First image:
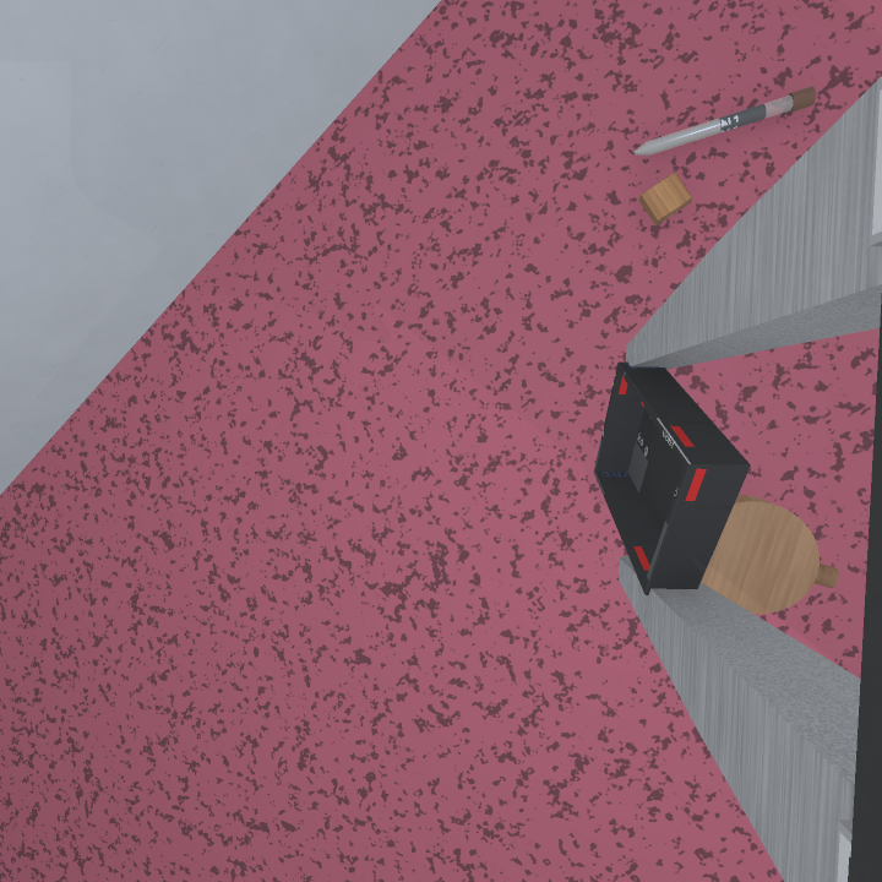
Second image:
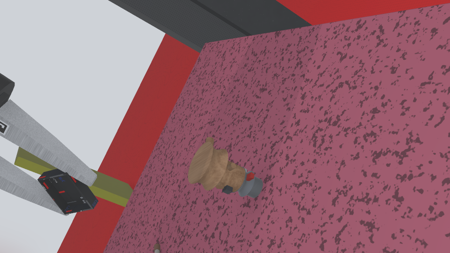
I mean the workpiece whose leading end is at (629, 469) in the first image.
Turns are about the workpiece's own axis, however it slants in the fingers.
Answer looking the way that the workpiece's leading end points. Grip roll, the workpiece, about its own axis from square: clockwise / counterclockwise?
Counterclockwise
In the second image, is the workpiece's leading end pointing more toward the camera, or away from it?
Toward
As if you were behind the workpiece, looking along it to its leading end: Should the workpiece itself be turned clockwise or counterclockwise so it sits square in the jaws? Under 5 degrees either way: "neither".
Clockwise
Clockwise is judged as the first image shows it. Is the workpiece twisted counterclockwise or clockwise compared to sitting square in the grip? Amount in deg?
Clockwise, 30.2 degrees
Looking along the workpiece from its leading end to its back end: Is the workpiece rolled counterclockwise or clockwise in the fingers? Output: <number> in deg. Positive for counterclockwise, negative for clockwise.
-30.2
